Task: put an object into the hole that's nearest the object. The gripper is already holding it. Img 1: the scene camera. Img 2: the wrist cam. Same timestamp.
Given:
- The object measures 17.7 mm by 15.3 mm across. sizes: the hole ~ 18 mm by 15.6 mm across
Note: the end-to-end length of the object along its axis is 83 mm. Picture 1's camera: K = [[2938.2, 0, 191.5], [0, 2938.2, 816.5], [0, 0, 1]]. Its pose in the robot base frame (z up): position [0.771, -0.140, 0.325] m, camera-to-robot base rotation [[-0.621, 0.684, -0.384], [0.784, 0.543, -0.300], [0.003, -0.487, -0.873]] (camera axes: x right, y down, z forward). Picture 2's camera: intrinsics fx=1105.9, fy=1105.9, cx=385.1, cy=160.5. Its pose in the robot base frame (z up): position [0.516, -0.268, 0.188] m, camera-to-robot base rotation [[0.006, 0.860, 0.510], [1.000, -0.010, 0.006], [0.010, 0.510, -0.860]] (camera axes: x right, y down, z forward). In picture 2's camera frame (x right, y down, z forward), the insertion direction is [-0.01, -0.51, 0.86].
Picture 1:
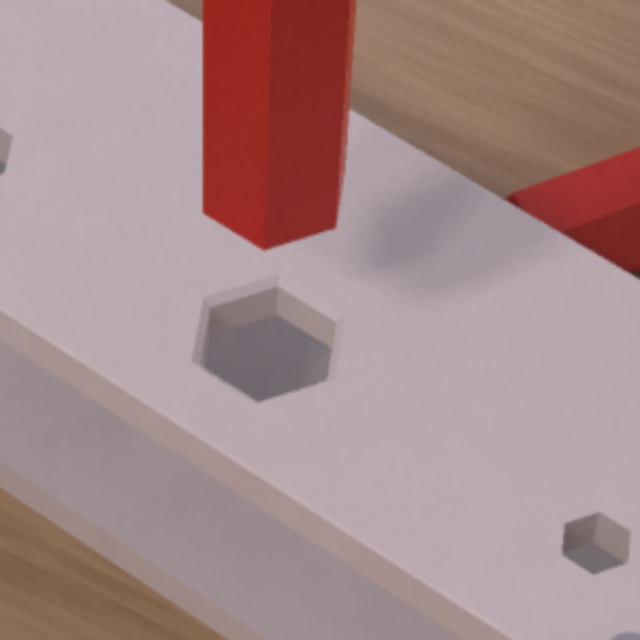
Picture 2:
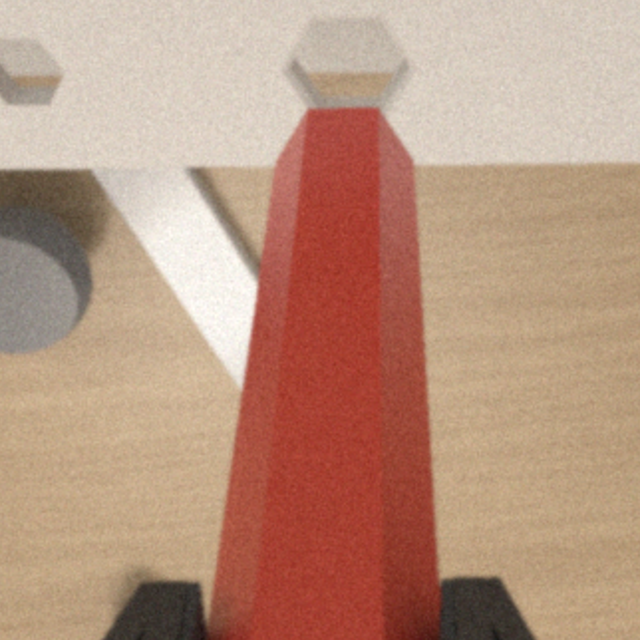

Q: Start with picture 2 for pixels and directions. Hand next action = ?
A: It's lined up and straight, so slide it straight in.
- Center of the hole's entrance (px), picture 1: [268, 338]
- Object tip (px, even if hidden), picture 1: [274, 195]
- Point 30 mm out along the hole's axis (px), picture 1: [275, 171]
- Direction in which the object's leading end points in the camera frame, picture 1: [0.00, 0.48, 0.88]
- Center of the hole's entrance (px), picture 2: [349, 69]
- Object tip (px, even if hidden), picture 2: [344, 157]
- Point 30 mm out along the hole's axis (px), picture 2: [345, 174]
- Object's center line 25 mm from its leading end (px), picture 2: [339, 275]
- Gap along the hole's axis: 25.9 mm
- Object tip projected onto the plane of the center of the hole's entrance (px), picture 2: [348, 69]
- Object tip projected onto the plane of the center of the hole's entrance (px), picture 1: [268, 337]
